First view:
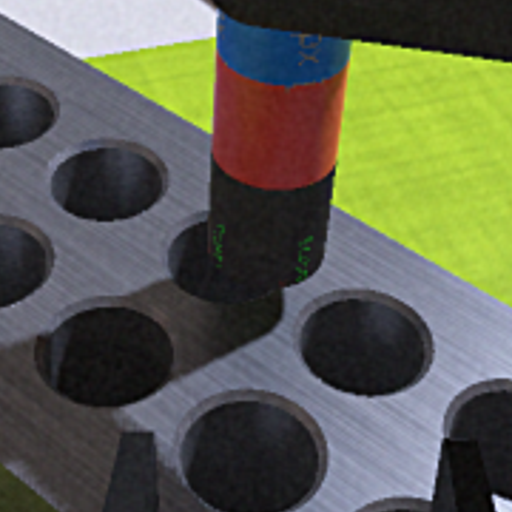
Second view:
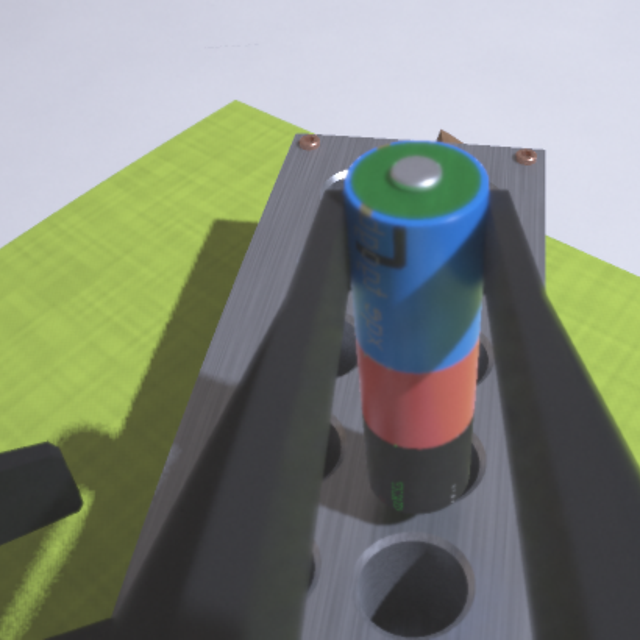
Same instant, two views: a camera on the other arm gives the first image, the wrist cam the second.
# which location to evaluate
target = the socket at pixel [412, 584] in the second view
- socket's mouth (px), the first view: (363, 340)
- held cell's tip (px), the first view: (265, 248)
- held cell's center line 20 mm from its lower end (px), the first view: (274, 149)
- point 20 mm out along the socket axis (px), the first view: (380, 246)
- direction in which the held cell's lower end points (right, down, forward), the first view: [-0.06, 0.77, 0.63]
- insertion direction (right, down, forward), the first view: [-0.07, 0.77, 0.63]
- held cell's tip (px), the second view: (418, 472)
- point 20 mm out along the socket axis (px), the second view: (412, 529)
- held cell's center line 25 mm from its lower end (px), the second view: (417, 384)
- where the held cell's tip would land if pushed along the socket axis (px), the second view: (418, 495)
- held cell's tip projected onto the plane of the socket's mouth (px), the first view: (262, 283)
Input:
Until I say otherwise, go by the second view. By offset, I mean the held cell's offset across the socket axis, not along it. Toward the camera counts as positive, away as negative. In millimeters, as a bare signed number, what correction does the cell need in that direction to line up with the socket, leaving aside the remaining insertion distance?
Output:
19
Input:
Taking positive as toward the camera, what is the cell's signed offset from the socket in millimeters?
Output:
-19 mm
